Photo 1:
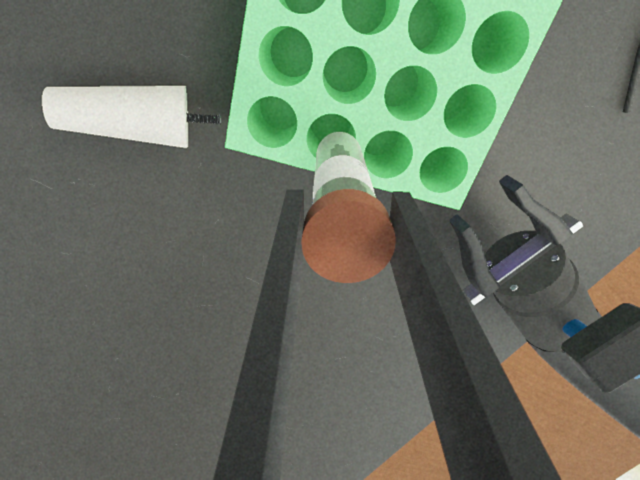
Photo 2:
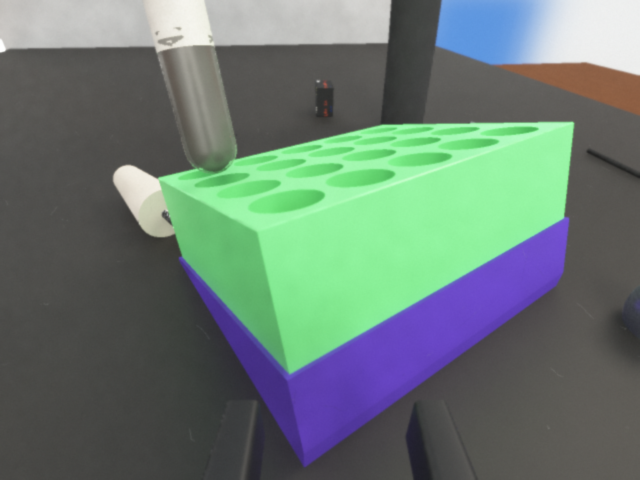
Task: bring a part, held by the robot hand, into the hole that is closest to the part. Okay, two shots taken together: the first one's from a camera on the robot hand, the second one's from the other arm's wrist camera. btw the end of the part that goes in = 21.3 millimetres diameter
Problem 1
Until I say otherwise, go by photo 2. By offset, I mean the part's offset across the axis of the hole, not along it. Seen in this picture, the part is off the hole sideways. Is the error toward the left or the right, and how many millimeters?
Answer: Toward the left, 1.5 mm
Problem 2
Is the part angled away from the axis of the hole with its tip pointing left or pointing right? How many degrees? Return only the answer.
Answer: 0°
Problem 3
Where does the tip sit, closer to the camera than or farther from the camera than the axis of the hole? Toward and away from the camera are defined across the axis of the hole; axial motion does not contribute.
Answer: closer
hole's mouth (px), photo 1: (331, 139)
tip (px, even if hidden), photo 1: (338, 149)
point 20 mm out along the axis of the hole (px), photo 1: (331, 150)
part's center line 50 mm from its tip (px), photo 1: (342, 184)
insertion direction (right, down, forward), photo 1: [0.02, -0.48, 0.88]
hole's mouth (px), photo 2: (222, 179)
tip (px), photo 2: (217, 172)
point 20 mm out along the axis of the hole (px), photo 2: (211, 134)
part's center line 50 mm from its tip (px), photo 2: (184, 43)
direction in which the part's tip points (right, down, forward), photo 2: [0.15, 0.92, 0.37]
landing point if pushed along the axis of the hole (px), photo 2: (219, 182)
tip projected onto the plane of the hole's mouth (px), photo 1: (338, 147)
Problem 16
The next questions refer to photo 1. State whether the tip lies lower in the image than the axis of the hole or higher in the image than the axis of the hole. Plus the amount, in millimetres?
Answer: lower, 3.9 mm
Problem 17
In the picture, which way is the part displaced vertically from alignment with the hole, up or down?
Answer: Down
